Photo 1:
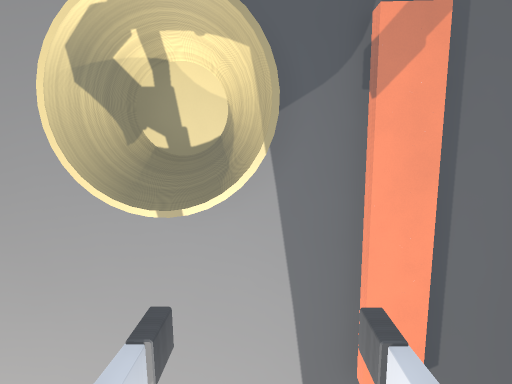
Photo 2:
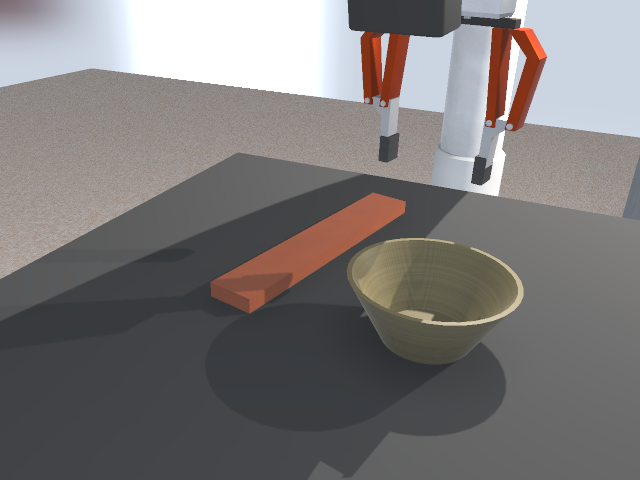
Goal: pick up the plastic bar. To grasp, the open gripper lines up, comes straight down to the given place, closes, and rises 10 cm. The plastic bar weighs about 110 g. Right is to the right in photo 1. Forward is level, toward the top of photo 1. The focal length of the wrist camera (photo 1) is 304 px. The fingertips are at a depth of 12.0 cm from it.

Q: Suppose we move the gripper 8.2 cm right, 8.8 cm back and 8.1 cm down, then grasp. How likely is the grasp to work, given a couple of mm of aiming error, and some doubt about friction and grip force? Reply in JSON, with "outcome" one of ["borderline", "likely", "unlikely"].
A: {"outcome": "likely"}

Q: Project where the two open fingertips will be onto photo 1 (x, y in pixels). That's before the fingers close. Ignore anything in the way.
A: (329, 376) and (435, 377)

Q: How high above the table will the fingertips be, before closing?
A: 0.7 cm

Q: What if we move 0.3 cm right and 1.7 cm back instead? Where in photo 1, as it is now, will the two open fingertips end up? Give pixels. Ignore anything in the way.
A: (181, 366) and (363, 368)

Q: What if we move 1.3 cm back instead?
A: (174, 356) and (357, 357)

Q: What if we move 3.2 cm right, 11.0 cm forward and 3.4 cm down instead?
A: (255, 58) and (419, 55)

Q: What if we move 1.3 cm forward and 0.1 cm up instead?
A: (170, 299) and (361, 300)
